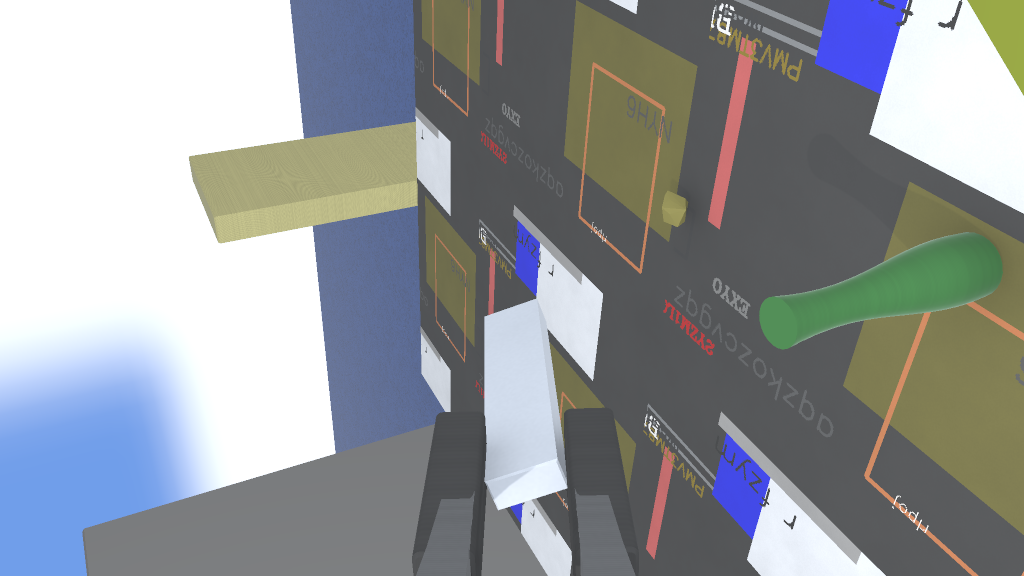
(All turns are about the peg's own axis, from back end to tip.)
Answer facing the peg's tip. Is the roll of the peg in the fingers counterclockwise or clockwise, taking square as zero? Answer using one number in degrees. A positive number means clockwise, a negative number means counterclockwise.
18
